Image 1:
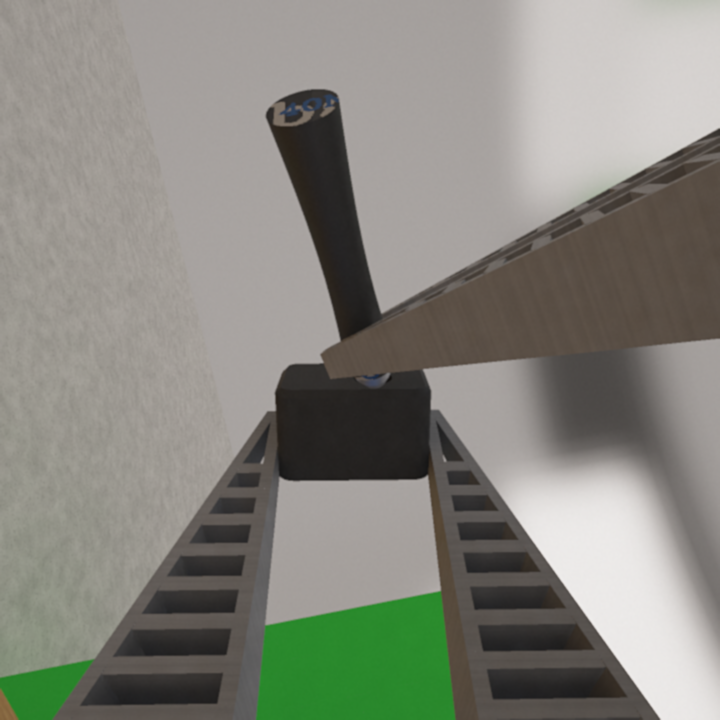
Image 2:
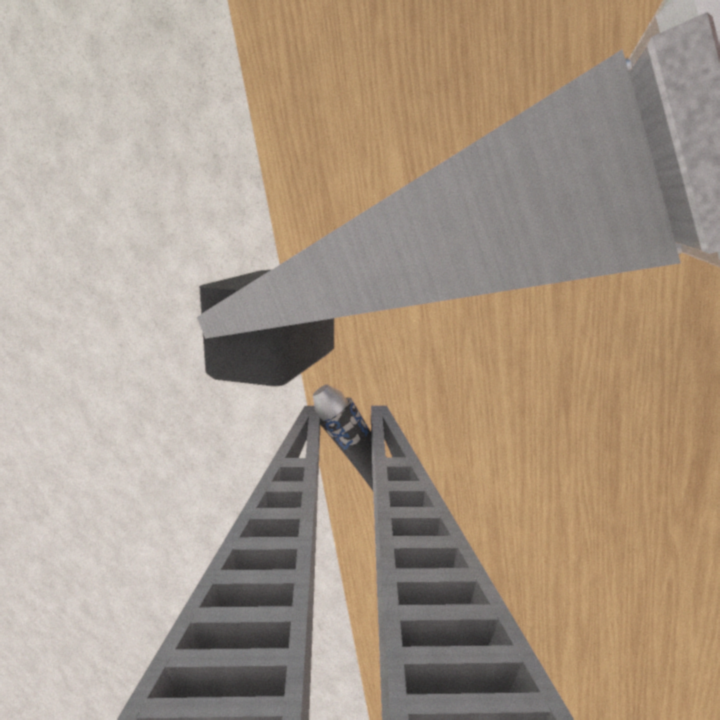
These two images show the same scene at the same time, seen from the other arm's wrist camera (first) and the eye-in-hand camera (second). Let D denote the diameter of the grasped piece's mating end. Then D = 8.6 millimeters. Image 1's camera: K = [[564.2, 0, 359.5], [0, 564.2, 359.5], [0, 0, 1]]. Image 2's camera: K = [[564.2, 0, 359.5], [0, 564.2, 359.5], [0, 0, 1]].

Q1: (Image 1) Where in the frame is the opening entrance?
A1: (372, 377)
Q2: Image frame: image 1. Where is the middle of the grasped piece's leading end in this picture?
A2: (375, 380)
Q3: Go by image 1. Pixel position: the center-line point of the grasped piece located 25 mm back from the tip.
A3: (354, 300)
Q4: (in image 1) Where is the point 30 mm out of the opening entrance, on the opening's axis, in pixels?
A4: (373, 258)
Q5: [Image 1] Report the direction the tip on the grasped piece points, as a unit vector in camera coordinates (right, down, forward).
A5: [0.19, 0.65, 0.74]
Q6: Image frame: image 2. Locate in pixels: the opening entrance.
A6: (273, 370)
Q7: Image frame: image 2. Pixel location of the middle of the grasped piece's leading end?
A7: (320, 390)
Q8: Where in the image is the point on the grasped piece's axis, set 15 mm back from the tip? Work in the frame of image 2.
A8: (351, 433)
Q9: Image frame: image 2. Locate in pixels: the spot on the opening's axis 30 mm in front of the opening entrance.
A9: (277, 471)
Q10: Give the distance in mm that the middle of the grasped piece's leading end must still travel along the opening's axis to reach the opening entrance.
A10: 4 mm
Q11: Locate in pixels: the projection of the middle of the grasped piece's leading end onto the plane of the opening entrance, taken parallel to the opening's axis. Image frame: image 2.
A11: (320, 374)
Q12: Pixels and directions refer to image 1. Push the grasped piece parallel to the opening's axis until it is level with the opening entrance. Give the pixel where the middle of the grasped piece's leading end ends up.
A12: (375, 397)
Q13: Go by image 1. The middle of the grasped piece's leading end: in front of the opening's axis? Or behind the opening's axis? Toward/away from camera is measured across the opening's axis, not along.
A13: in front
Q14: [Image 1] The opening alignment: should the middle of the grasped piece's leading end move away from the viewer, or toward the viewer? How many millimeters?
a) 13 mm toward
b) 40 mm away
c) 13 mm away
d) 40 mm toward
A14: c
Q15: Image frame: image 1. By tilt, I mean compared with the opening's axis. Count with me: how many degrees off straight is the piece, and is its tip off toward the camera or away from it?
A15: 31 degrees, away from the camera.
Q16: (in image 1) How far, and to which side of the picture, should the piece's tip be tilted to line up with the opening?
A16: 10° to the left
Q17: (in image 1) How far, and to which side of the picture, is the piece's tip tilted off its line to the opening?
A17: 10° to the right
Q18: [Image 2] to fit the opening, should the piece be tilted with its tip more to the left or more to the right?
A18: right
